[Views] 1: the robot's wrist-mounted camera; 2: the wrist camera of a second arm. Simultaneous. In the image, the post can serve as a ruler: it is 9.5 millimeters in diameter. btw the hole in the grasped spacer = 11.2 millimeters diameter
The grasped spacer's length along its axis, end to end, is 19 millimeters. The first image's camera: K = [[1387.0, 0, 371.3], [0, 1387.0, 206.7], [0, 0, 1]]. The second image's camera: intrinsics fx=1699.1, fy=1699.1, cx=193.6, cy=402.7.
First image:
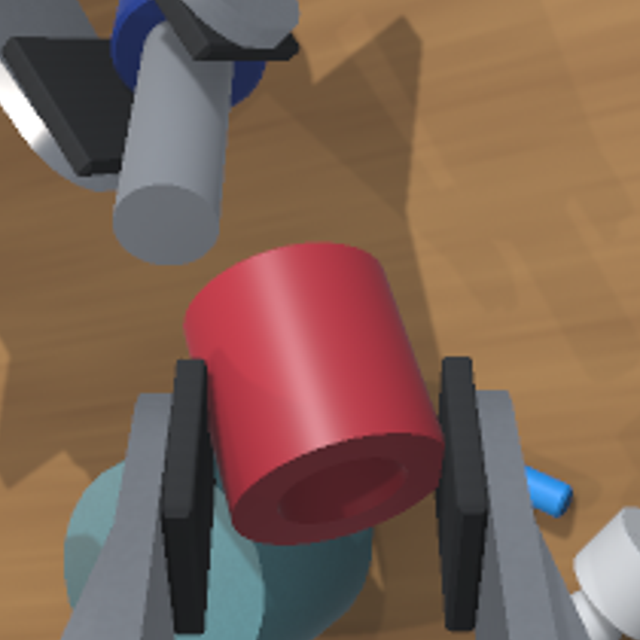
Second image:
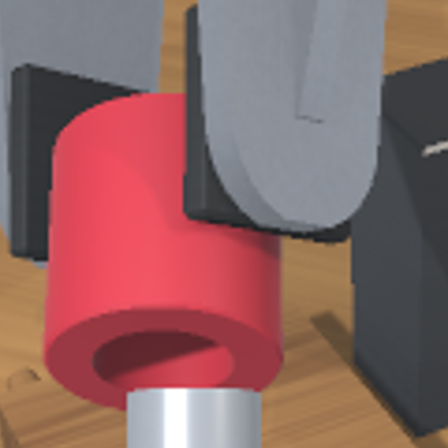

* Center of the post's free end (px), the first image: (165, 225)
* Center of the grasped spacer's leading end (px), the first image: (285, 303)
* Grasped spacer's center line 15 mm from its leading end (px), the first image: (329, 448)
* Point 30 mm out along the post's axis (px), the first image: (130, 491)
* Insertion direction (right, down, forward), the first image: [-0.03, -0.63, 0.77]
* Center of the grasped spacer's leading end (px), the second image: (162, 364)
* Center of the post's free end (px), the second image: (194, 393)
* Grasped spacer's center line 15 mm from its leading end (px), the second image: (165, 202)
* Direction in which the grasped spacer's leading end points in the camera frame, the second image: [-0.01, 0.90, -0.44]
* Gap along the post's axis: 3.5 mm
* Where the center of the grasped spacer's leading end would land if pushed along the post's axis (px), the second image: (162, 407)
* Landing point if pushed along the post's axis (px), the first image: (286, 278)

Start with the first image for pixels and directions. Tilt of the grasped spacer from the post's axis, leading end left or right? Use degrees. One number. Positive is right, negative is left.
-17

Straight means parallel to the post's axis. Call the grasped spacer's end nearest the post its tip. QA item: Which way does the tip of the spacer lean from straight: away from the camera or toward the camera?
The tip leans 13° toward the camera.

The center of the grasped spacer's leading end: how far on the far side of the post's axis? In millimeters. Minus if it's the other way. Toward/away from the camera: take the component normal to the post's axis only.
5.2

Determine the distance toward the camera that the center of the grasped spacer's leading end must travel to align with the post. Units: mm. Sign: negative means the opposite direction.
5.2

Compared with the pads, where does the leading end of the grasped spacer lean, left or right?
Left
